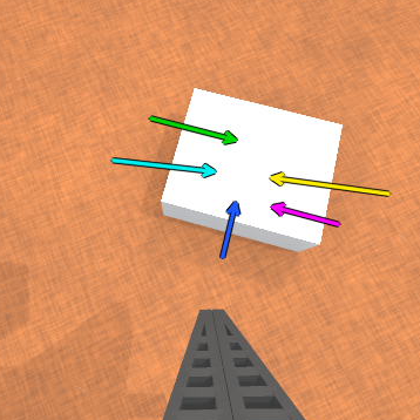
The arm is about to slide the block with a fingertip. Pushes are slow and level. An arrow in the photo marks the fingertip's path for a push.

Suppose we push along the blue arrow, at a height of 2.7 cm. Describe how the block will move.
It slides along with almost no turn.
